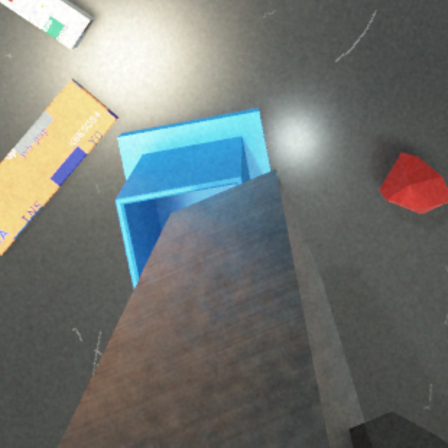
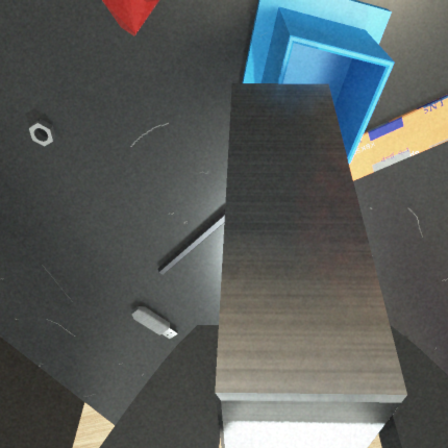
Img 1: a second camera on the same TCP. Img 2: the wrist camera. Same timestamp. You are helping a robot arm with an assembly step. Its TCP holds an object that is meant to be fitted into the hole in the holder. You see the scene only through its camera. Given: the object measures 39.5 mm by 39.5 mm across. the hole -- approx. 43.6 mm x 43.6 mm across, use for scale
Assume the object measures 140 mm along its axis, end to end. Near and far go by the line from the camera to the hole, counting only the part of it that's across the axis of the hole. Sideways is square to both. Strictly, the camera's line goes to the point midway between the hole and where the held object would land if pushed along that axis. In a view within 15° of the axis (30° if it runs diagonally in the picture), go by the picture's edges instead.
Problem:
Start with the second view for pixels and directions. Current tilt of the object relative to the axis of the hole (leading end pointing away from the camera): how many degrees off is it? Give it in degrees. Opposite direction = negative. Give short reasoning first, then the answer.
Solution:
If it were straight, the object would be seen about 23° from end-on
It's seen about 29° from end-on
Its tail end leans 29 - 23 = 6° away from the camera, so its leading end points towards the camera
Answer: -6
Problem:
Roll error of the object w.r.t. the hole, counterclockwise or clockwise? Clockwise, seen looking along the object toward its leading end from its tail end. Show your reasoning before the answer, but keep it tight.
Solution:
Across its leading end, its midline runs from [235, 128] to [318, 128]
Matched to the hole, that would run from [236, 119] to [315, 137]
So it's rolled about 12° counterclockwise
Answer: counterclockwise
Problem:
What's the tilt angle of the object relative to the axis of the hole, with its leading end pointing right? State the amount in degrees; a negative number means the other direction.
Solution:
4
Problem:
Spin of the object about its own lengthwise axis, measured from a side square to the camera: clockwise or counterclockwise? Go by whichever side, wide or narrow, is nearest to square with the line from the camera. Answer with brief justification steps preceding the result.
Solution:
Across its leading end, its midline runs from [235, 128] to [318, 128]
Square to the camera, that would run from [236, 133] to [318, 123]
So it's rolled about 8° clockwise
Answer: clockwise
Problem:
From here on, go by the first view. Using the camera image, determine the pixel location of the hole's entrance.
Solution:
[190, 250]
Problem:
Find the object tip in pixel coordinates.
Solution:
[245, 243]
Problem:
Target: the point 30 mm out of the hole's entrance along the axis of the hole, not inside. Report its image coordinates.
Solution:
[181, 294]
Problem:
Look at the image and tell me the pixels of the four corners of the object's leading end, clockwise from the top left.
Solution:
[175, 214], [273, 172], [316, 274], [217, 315]
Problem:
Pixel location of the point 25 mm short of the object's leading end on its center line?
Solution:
[244, 273]
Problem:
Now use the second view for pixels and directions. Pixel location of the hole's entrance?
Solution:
[323, 107]
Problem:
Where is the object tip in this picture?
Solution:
[276, 128]
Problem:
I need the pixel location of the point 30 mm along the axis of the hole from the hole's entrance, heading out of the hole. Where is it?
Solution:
[334, 134]
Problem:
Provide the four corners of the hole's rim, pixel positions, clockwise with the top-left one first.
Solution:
[294, 43], [386, 67], [347, 158], [267, 142]
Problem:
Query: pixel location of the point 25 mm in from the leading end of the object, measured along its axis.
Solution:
[279, 160]
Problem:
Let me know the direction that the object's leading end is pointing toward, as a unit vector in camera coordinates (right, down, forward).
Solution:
[0.01, -0.80, 0.60]
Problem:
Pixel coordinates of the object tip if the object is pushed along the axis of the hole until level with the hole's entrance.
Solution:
[273, 112]
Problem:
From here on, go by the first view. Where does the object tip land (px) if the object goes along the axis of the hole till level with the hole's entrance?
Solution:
[245, 221]
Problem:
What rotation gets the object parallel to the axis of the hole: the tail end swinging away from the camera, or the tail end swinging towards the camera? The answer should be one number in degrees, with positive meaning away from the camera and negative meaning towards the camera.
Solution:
6
